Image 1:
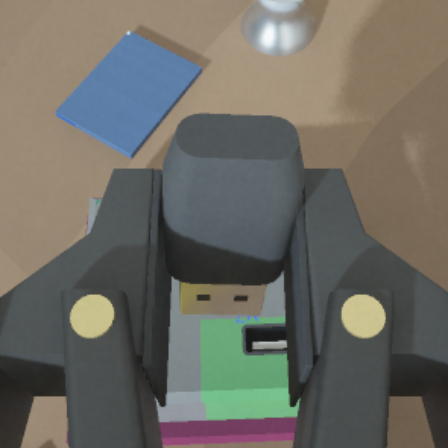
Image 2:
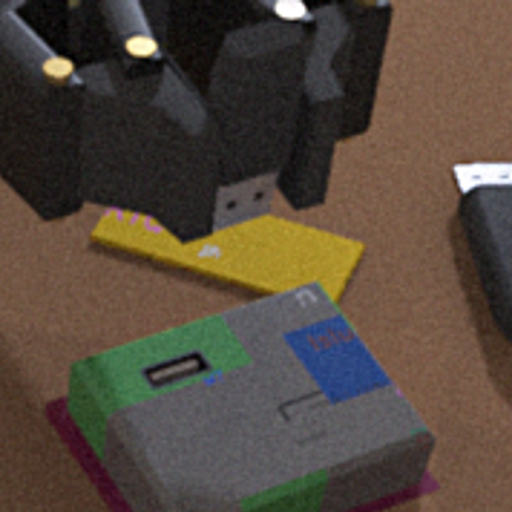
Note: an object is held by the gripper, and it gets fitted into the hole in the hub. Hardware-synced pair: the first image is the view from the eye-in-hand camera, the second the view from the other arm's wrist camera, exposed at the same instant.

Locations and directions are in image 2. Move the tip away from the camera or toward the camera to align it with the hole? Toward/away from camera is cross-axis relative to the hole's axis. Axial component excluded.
toward

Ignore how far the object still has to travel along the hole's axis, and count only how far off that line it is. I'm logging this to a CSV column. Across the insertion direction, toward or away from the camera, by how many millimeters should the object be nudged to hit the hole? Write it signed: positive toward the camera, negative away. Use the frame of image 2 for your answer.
10.0

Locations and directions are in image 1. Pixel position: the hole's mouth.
(277, 338)

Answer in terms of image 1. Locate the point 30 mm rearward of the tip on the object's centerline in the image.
(232, 182)

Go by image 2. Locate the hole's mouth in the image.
(176, 369)

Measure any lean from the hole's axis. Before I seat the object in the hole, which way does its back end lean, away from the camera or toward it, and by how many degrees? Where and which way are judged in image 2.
Toward the camera, by 5 degrees.

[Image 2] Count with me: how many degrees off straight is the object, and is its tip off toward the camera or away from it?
5 degrees, away from the camera.

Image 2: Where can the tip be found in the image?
(235, 215)

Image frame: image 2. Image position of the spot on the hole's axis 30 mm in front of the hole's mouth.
(195, 247)

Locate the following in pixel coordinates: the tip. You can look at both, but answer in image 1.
(220, 301)

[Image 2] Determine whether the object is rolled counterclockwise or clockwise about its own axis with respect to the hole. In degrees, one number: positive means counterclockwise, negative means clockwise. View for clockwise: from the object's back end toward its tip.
-2

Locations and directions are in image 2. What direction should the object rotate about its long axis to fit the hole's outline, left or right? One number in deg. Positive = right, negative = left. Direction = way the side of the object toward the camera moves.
2

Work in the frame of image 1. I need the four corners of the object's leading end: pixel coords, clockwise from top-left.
(180, 286), (260, 288), (261, 316), (179, 314)

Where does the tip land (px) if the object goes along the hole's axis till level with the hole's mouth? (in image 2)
(213, 336)

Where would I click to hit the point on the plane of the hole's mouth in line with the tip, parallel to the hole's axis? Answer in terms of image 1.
(222, 364)

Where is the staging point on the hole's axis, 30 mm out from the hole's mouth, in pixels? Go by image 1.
(289, 269)

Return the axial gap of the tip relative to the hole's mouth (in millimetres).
29.7 mm
